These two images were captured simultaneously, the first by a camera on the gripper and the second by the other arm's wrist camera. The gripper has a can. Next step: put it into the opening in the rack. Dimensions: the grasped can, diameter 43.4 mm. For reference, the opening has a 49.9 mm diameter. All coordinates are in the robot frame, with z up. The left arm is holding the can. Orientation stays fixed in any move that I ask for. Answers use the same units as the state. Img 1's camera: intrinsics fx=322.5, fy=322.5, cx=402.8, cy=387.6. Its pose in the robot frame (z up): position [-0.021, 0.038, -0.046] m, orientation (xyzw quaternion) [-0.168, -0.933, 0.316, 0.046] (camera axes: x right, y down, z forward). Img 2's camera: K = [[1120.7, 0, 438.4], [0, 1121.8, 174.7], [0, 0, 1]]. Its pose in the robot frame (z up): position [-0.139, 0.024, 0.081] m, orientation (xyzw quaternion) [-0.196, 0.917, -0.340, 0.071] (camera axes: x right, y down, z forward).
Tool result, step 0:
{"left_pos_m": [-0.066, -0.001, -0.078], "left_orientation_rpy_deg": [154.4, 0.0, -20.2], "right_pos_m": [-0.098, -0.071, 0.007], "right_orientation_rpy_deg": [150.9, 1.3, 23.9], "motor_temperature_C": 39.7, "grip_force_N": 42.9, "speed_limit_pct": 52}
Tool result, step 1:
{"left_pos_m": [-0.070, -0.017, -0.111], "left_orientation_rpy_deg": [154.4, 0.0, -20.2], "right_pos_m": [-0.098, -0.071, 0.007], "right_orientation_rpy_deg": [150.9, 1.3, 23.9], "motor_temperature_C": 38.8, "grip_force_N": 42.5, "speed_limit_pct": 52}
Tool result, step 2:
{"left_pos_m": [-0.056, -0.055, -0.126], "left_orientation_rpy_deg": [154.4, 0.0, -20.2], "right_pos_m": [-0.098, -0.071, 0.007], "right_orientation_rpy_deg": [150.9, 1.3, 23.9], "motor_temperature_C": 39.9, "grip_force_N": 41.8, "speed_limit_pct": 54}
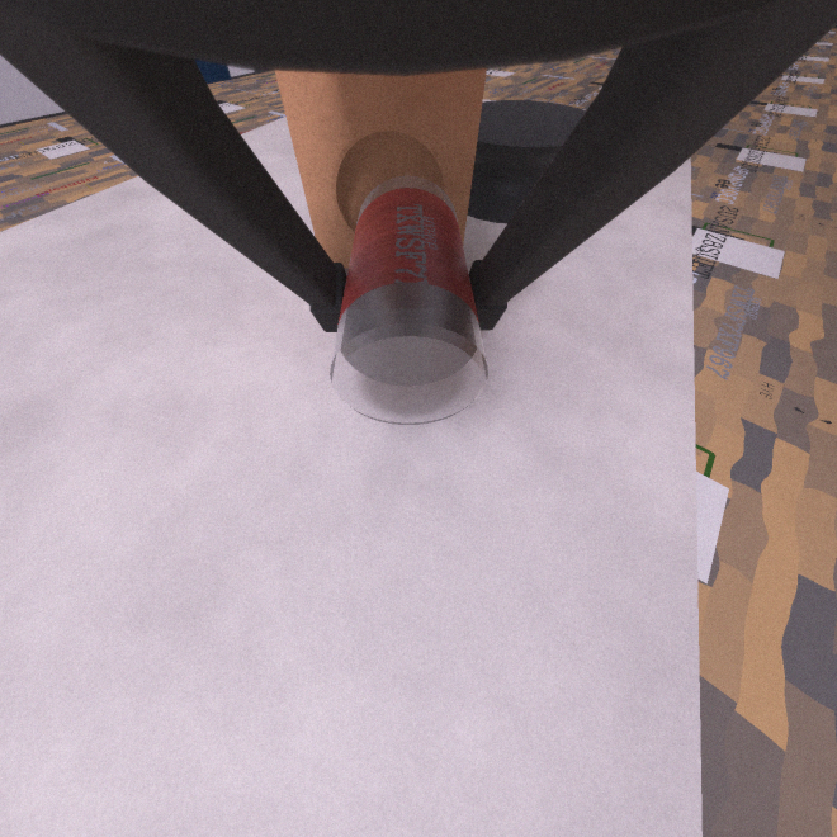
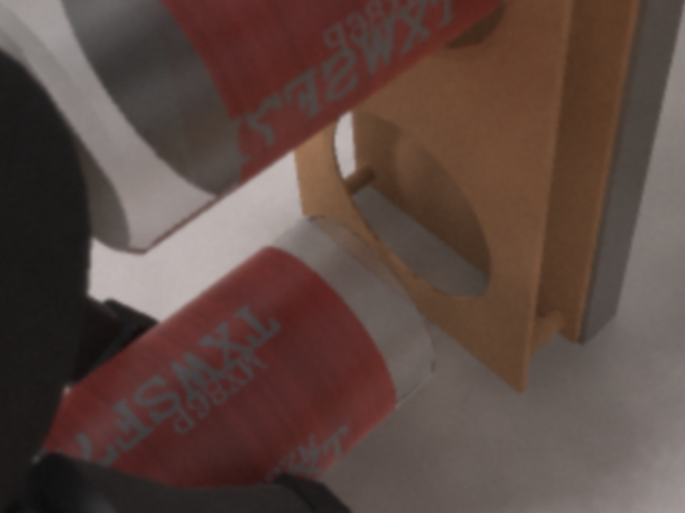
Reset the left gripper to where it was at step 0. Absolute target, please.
[-0.066, -0.001, -0.078]
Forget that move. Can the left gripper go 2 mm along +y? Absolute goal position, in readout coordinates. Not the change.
[-0.056, -0.053, -0.126]
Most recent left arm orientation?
[154.4, 0.0, -20.2]
